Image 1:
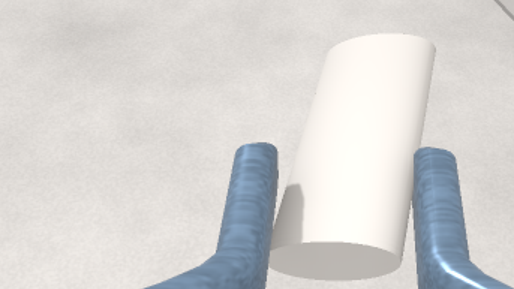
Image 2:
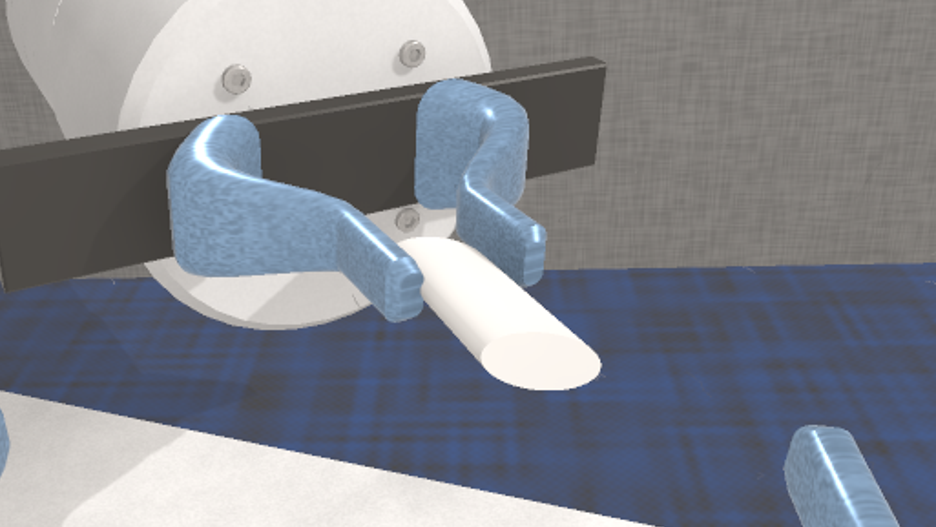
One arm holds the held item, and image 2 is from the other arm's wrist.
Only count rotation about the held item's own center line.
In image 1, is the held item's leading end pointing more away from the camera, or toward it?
Away
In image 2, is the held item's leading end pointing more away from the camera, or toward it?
Toward
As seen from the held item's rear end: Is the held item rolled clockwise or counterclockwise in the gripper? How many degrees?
Counterclockwise, 20 deg
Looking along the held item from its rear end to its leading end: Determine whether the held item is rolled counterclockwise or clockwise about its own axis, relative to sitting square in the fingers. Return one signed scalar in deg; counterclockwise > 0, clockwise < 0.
20
